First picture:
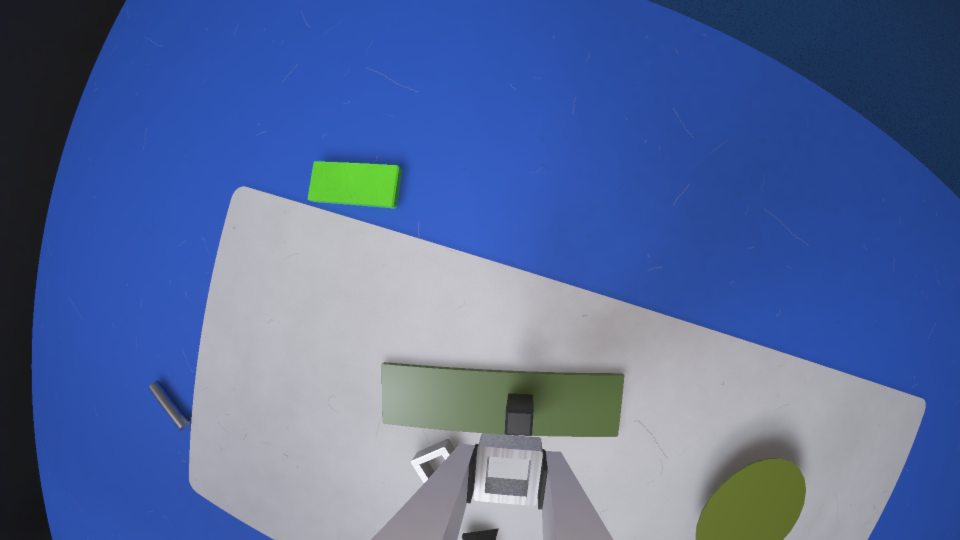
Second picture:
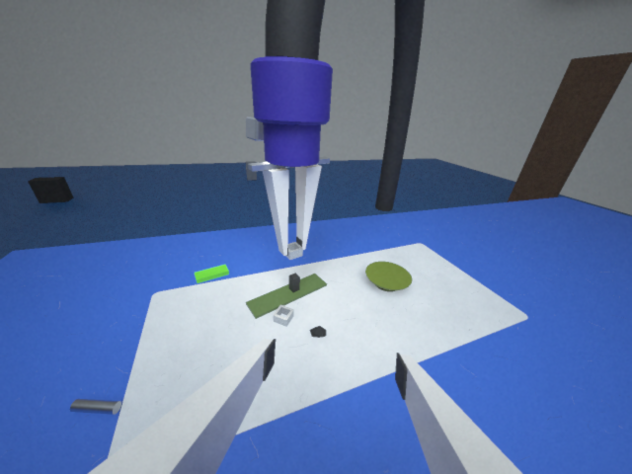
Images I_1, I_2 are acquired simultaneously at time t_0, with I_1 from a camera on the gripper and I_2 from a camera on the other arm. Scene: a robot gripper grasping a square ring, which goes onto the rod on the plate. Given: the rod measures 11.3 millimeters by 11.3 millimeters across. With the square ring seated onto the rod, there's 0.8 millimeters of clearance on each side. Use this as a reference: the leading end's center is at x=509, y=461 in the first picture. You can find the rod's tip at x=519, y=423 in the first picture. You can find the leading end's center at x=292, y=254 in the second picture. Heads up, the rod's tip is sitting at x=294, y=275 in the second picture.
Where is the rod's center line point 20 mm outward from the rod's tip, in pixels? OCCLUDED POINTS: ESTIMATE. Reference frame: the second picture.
x=294, y=263
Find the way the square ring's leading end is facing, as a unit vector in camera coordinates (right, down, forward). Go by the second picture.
[-0.05, 0.87, 0.48]
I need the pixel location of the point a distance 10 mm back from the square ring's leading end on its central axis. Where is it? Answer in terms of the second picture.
x=292, y=247
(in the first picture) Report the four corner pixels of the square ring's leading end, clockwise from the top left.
x=481, y=432, x=541, y=437, x=535, y=488, x=477, y=483
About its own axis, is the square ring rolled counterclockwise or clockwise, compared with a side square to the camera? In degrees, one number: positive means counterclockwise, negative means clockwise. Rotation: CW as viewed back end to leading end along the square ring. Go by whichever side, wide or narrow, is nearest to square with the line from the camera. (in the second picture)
30
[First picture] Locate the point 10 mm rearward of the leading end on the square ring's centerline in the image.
x=507, y=475
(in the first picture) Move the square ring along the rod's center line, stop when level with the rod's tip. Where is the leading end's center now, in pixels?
x=512, y=424
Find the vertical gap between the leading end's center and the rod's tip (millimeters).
35.6
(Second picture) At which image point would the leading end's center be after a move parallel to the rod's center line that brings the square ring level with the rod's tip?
x=292, y=276
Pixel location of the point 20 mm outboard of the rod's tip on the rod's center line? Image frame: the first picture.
x=518, y=442
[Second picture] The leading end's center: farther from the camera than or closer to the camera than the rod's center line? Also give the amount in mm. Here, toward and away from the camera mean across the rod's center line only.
1.6 mm closer
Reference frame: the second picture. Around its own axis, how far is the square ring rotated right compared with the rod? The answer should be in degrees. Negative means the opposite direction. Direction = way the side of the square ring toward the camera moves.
-2
